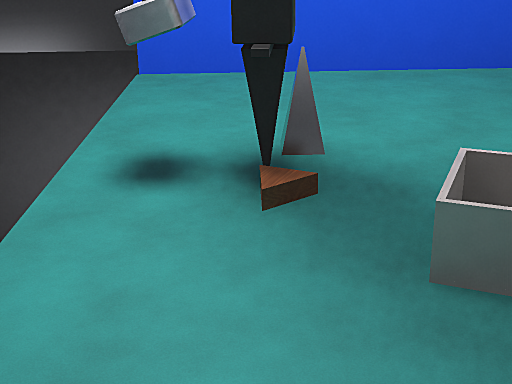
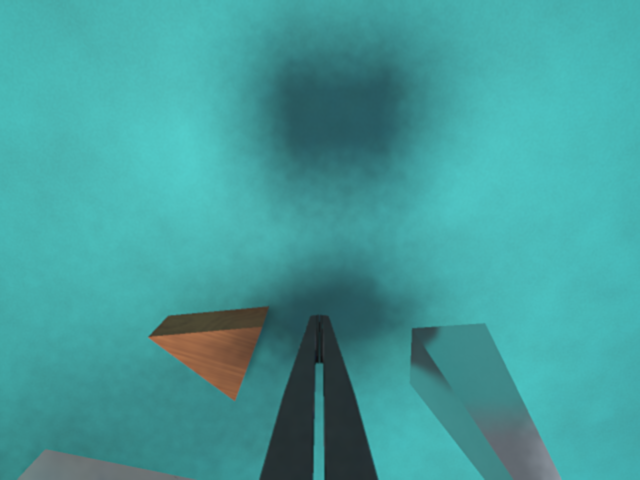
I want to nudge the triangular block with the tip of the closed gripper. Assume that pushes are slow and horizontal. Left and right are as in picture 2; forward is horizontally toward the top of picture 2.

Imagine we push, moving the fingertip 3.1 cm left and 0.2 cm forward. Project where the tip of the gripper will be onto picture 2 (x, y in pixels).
(249, 314)

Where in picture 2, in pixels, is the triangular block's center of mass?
(221, 344)

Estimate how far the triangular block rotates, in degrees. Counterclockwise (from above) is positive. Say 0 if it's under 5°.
21

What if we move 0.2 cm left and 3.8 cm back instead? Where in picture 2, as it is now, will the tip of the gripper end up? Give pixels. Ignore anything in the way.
(314, 382)

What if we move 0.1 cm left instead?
(316, 318)

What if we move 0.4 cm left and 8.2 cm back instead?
(313, 444)

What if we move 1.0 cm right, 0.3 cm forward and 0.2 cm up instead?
(341, 315)
